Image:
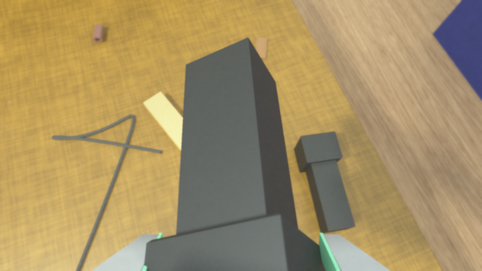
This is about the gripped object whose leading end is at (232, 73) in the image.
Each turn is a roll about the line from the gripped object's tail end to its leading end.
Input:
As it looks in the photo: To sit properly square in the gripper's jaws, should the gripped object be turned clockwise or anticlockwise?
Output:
Clockwise
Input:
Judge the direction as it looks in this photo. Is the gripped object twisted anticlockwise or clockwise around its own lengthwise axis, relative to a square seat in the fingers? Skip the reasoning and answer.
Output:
Anticlockwise
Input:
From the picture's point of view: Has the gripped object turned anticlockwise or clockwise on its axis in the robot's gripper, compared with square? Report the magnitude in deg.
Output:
Anticlockwise, 27°
